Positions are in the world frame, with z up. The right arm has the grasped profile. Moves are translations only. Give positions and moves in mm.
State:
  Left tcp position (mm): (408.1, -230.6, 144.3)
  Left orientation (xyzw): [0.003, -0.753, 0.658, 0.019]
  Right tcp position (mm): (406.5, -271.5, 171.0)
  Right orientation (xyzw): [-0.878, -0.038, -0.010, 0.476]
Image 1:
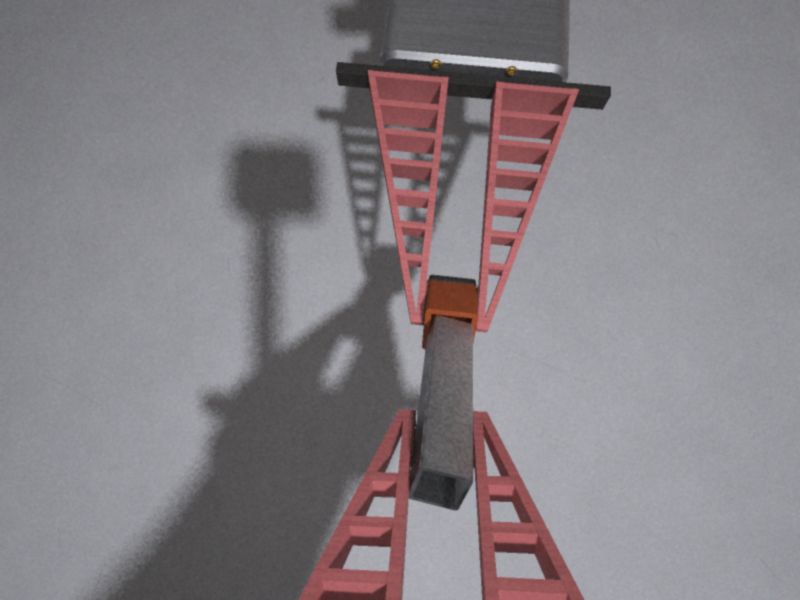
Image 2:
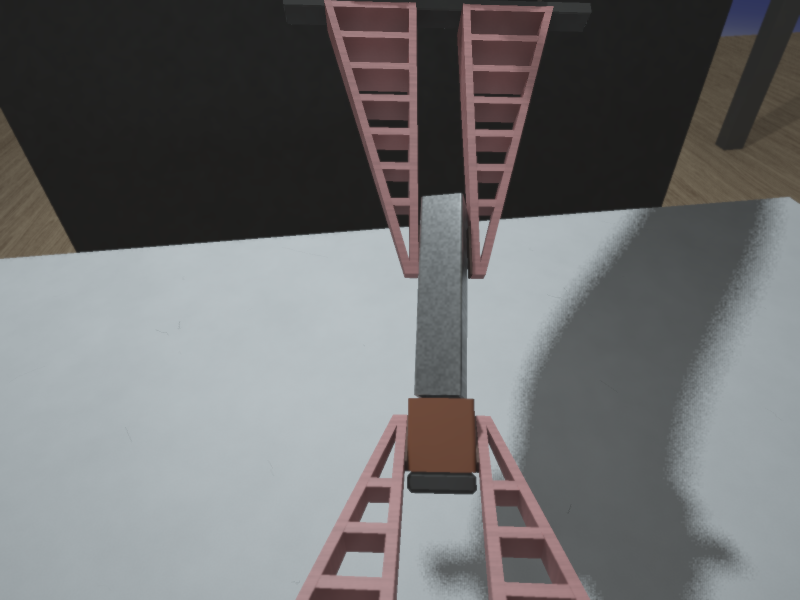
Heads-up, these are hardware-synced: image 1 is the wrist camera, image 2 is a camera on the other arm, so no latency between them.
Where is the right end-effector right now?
(406.5, -271.5, 171.0)
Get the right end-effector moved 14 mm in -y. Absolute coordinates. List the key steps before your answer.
Now at (406.5, -271.5, 171.0)
Move by (0.0, -14.0, 0.0)
x: 406.5 + 0.0 = 406.5
y: -271.5 - 14.0 = -285.5
z: 171.0 + 0.0 = 171.0
=> (406.5, -285.5, 171.0)
